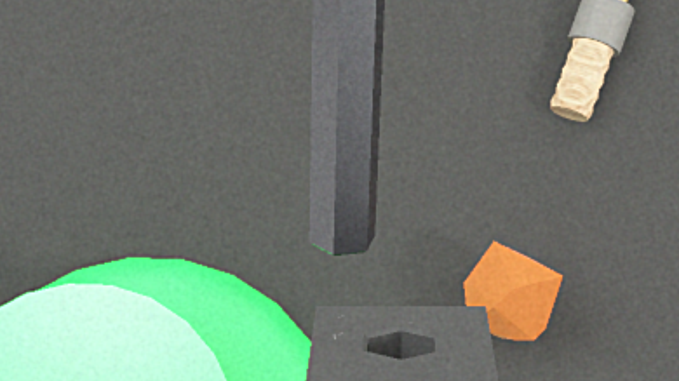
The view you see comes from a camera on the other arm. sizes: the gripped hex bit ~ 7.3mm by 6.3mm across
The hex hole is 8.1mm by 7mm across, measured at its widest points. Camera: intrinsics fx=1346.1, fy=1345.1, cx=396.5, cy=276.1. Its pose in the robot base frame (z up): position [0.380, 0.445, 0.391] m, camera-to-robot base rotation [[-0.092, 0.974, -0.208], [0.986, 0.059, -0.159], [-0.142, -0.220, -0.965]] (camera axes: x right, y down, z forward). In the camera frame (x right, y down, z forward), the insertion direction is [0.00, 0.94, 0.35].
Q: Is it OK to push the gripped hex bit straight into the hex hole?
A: No. Tilt the gripped hex bit's tail end 2.3 degrees to the left and 9.1 degrees further from the camera, pivoting on its leading end. Twist it 12.8 degrees anticlockwise, as seen from its tail end. Move the gripped hex bit 6.1 mm to the right and 8.3 mm nearer to the camera. Then guide it straight in.
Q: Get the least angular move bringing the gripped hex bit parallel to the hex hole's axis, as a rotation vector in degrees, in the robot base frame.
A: [2, -9, 3]
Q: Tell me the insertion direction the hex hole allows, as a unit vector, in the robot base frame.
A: [0.84, 0.00, -0.54]
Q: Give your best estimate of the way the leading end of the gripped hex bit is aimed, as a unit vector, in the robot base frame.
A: [0.75, -0.07, -0.66]
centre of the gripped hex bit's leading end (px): (342, 242)
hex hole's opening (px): (401, 341)
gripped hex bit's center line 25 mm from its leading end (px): (348, 17)
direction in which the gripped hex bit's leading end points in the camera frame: [-0.04, 0.87, 0.49]
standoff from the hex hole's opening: 8.1 mm
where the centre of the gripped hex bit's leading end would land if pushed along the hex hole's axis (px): (343, 312)
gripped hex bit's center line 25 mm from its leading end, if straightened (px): (338, 7)
